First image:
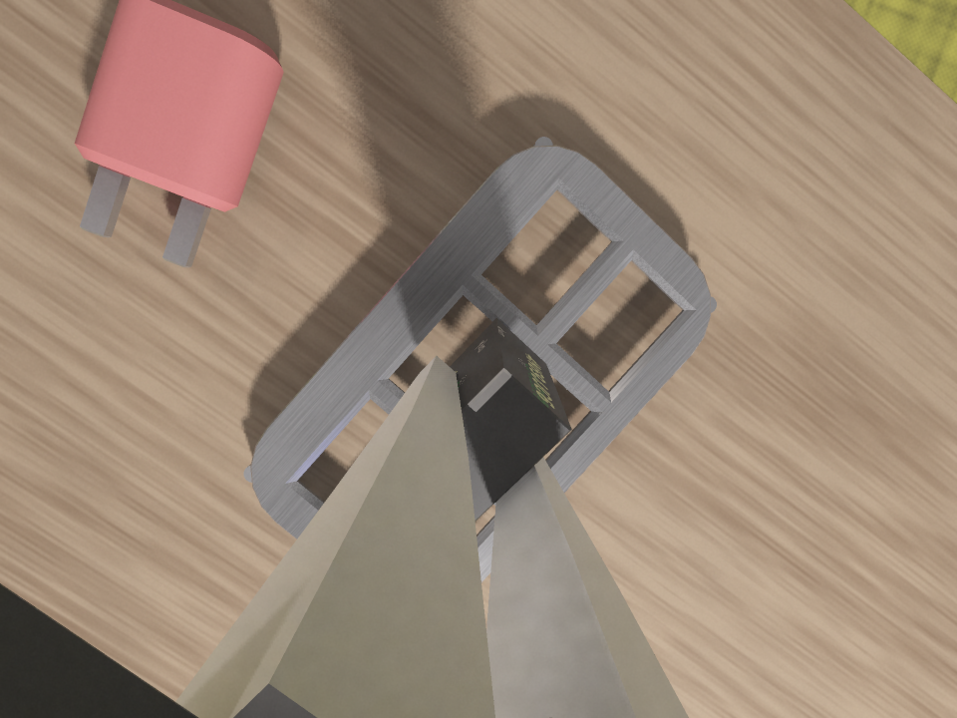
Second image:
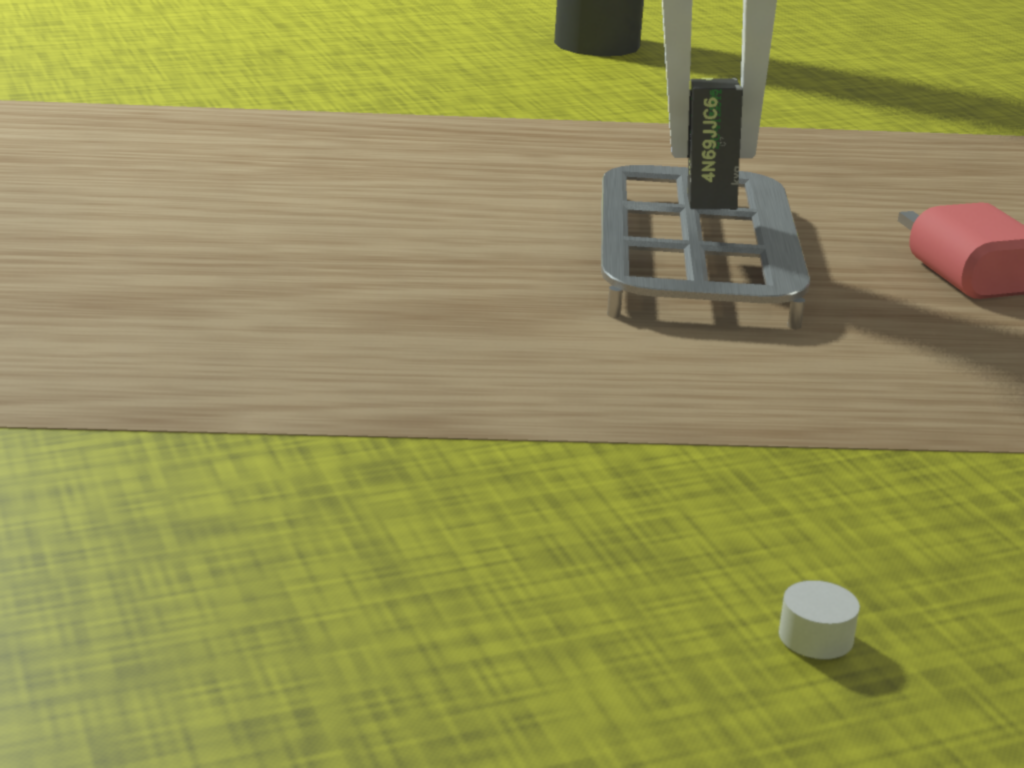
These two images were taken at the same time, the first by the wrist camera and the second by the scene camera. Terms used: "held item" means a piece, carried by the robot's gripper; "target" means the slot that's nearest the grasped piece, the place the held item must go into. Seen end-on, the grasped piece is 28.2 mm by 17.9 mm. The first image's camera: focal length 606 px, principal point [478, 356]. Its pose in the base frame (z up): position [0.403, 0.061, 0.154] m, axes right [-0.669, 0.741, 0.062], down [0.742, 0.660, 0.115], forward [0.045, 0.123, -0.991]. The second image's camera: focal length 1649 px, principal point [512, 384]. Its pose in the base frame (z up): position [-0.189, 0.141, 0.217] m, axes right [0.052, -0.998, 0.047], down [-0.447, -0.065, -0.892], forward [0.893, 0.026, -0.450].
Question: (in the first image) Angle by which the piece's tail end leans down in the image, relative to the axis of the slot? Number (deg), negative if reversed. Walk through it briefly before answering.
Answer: Tip at [484, 378]
30 mm back along its center line: [485, 420]
If it were straight, that would be at [494, 399]
The difference has a component of 21.3 px down in the image
At about 4.59 px/mm, that's 21.3 / 4.59 = 4.6 mm
Its tail end leans asin(4.6 / 30) = 9° that way, so its tip points up in the image
Answer: 9
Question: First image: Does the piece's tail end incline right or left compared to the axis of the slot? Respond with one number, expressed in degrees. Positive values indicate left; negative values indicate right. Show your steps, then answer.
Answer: Tip at [484, 378]
30 mm back along its center line: [485, 420]
If it were straight, that would be at [494, 399]
The difference has a component of 8.5 px left
At about 4.66 px/mm, that's 8.5 / 4.66 = 1.8 mm
Its tail end leans asin(1.8 / 30) = 3° that way, so its tip points right
Answer: 3
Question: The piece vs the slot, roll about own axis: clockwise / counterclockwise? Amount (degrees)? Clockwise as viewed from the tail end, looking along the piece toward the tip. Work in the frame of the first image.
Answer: clockwise, 1°
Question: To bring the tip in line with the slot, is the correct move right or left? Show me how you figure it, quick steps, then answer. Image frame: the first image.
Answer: Tip at [484, 378], slot at [453, 362]
Gap along the axis ≈ 10.4 mm
Pushed straight in, it lands at [481, 373]
Its miss has a component of 27.8 px right
Scale that way ≈ 3.58 px/mm
Offset = 27.8 / 3.58 = 7.8 mm
Answer: left
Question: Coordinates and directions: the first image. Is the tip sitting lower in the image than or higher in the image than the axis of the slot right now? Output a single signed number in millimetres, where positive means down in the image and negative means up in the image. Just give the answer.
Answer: 2.9
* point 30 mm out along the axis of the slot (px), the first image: [456, 379]
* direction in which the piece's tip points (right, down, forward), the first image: [0.00, -0.27, 0.96]
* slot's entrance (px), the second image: [728, 226]
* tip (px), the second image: [711, 202]
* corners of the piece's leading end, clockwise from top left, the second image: [688, 195], [731, 195], [736, 209], [691, 209]
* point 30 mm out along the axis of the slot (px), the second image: [736, 152]
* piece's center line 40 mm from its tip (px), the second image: [715, 97]
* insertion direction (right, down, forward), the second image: [-0.05, 0.89, 0.45]
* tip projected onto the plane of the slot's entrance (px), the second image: [709, 227]
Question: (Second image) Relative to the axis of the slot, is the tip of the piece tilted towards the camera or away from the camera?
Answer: towards
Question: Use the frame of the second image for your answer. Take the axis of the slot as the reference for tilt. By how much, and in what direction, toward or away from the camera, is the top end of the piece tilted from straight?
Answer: 9° away from the camera
